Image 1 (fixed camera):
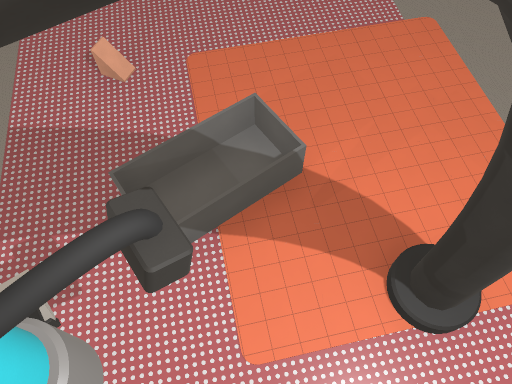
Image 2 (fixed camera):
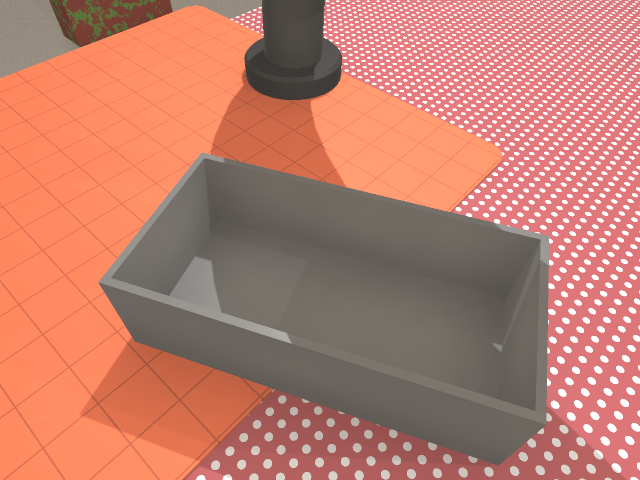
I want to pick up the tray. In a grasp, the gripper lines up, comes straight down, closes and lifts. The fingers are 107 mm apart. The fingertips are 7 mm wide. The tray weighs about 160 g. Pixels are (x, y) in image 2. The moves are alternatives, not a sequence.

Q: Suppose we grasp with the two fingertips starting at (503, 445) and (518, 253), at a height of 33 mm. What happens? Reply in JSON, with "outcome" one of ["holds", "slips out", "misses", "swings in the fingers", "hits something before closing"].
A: {"outcome": "holds"}

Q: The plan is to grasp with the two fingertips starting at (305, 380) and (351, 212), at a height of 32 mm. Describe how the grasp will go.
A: It's held firmly, and lifts cleanly.

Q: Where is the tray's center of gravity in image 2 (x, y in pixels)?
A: (332, 298)
